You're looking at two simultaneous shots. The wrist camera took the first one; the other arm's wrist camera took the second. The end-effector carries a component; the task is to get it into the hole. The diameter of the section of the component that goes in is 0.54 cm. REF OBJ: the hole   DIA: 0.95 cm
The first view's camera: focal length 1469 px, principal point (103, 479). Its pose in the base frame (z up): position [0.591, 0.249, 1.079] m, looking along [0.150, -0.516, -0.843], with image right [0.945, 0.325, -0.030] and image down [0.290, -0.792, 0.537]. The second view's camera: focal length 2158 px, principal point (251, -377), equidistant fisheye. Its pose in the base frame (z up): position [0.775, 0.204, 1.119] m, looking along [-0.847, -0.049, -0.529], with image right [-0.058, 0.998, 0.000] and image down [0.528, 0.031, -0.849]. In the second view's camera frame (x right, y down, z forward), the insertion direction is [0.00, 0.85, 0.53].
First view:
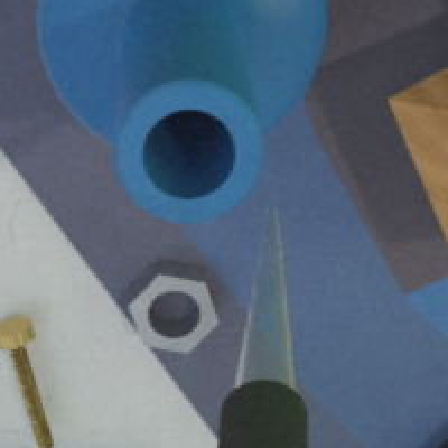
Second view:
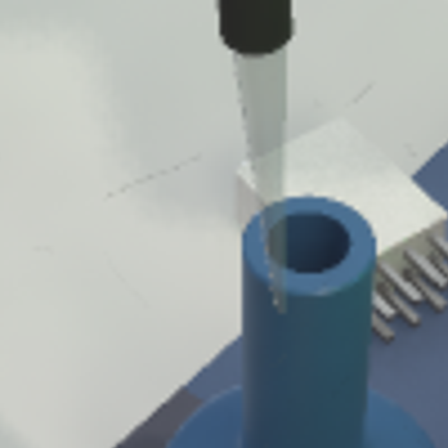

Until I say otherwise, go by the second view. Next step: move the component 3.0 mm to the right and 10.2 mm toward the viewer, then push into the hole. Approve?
No. That move goes the wrong way. Swing the component's back end 3.9° to the right and 3.7° toward the viewer, pivoting on its leading end. Shift the component 3.0 mm to the right and 10.2 mm away from the viewer. Then guide it straight in.
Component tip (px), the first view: (272, 211)
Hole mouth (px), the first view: (188, 155)
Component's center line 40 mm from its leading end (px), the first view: (263, 420)
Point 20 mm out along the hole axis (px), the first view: (192, 233)
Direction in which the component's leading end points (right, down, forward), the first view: [0.11, -0.57, 0.81]
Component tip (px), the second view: (280, 309)
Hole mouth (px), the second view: (308, 242)
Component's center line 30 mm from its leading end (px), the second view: (262, 104)
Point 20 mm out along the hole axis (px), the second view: (312, 118)
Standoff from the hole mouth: 0.2 mm
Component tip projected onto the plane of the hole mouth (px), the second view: (280, 310)
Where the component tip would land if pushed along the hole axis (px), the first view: (272, 210)
